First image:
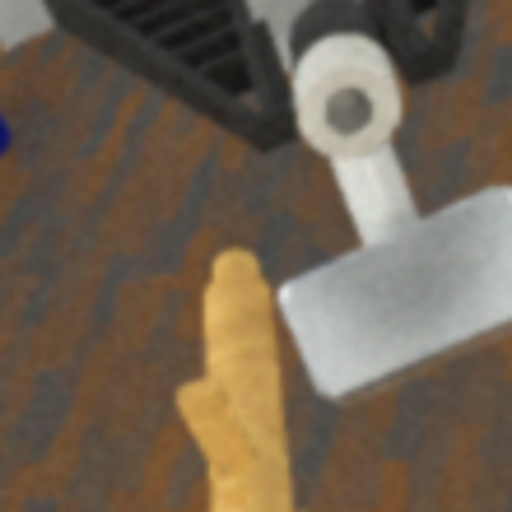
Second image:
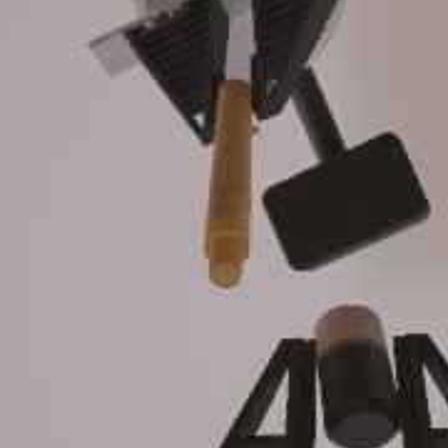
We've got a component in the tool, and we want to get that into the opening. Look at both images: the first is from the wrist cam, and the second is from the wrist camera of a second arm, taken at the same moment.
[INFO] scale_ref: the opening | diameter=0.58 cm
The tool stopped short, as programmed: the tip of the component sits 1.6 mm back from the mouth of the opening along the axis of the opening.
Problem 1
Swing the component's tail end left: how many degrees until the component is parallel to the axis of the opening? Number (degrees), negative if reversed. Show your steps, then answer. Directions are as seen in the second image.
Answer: Tip at (225, 276)
50 mm back along its center line: (233, 137)
If it were straight, that would be at (230, 138)
The difference has a component of 3.6 px right
At about 4.6 px/mm, that's 3.6 / 4.6 = 0.8 mm
Its tail end leans asin(0.8 / 50) = 1° that way, so its tip points left
Final answer: 1
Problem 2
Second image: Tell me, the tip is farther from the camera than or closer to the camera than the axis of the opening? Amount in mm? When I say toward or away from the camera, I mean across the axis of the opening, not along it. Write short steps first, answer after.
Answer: The second image: tip at (225, 276), opening at (348, 329)
The first image: tip at (235, 267), opening at (349, 113)
Let g be the gap along the axis, d the offset away from the second image's camera, and s the offset to the right in the second image
s ≈ -20.4 mm
In the second image it looks 12.1 mm out along the axis: 0.67 g - 0.74 d - 0.09 s = 12.1
In the first image it looks 15.4 mm out along the axis: 0.41 g - 0.89 d - 0.17 s = 15.4
Solving: g = 1.0 mm, d = -12.9 mm
Final answer: 12.9 mm closer
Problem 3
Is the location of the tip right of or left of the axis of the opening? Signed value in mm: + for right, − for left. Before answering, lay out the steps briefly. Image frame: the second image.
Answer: Tip at (225, 276), opening at (348, 329)
Gap along the axis ≈ 1.6 mm
Pushed straight in, it lands at (224, 282)
Its miss has a component of 119.4 px left
Scale that way ≈ 5.84 px/mm
Offset = 119.4 / 5.84 = 20.4 mm
Final answer: -20.4
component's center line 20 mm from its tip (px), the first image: (241, 354)
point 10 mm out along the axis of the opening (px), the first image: (356, 150)
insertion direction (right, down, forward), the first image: [-0.02, -0.64, 0.77]
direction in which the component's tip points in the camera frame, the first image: [-0.03, -0.64, 0.77]
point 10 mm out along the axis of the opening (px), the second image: (342, 294)
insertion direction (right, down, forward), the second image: [0.11, 0.63, -0.77]
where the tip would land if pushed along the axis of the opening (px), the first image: (235, 261)
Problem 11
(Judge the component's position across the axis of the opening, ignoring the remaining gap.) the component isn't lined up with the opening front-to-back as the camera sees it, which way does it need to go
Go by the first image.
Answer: forward, toward the camera
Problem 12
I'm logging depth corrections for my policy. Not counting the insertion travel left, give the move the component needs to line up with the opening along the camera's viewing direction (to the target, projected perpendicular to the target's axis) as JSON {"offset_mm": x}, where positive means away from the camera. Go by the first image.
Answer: {"offset_mm": -18.0}
